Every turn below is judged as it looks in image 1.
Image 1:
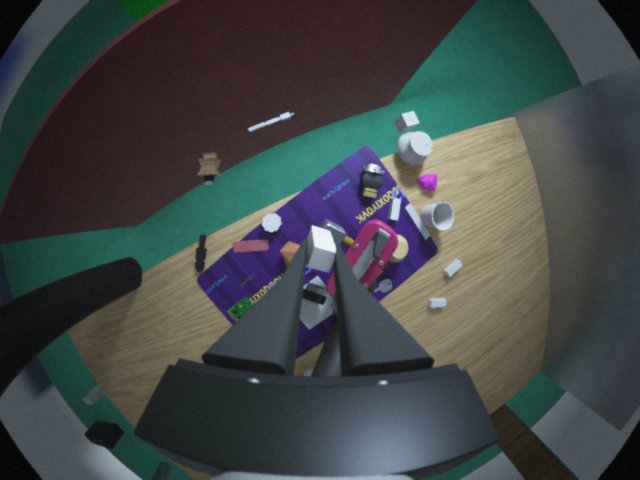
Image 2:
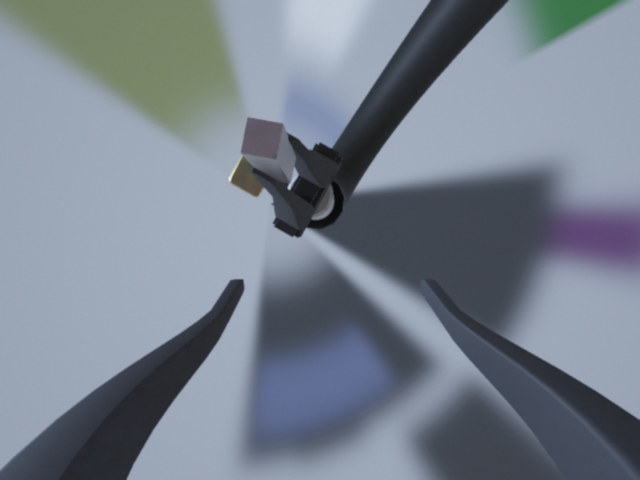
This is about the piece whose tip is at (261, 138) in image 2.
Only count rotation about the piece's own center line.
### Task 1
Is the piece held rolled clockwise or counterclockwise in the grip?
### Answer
clockwise

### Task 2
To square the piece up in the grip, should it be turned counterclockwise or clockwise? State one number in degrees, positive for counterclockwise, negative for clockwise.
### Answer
19
